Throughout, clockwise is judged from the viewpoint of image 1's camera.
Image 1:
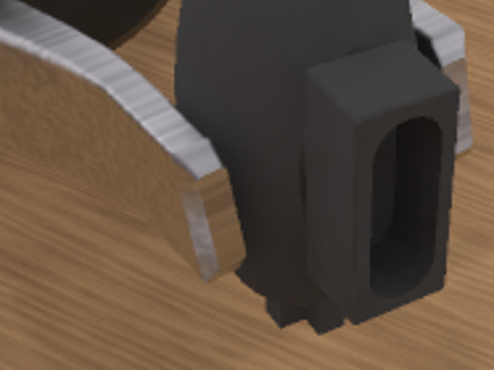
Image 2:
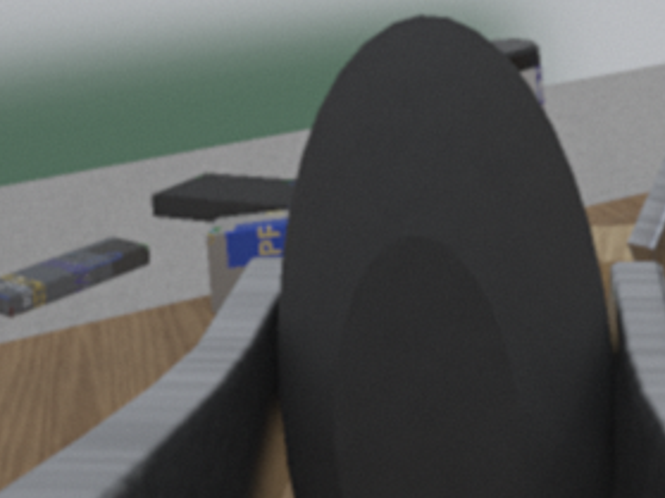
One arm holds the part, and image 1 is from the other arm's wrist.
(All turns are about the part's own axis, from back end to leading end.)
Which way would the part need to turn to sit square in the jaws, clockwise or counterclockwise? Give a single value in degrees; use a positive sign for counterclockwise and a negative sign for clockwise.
+6.1
